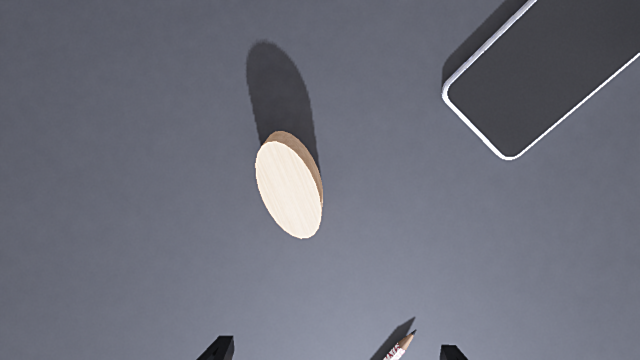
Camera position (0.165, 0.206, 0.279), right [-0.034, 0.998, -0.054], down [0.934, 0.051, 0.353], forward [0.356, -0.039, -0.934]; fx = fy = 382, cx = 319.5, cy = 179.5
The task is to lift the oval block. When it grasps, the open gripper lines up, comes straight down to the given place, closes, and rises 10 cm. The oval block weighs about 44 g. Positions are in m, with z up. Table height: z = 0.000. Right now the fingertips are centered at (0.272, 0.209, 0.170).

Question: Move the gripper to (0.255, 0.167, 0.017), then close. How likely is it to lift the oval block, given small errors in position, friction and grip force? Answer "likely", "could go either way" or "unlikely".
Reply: likely
